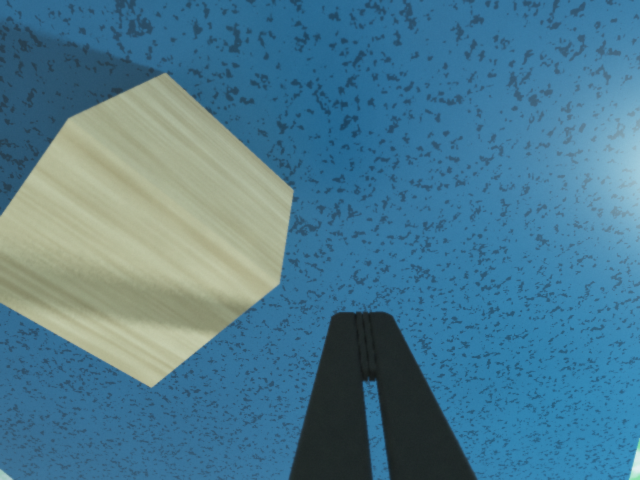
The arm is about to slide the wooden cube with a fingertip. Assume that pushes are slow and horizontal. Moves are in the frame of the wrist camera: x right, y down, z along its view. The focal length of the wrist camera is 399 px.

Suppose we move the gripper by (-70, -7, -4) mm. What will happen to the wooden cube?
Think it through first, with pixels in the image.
The push goes from (361, 316) to (101, 292).
In the image, it goes mostly left.
The center of mass is at (158, 225). Projected to the push's height, it's at (137, 255).
The push's line passes below the center of mass.
Pushing left, below the center of mass, turns it clockwise.
Answer: It slides, and turns clockwise by about 40° (seen from above).

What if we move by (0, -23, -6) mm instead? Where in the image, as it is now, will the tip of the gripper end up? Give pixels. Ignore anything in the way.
(364, 234)

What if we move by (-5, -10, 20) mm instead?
(340, 273)
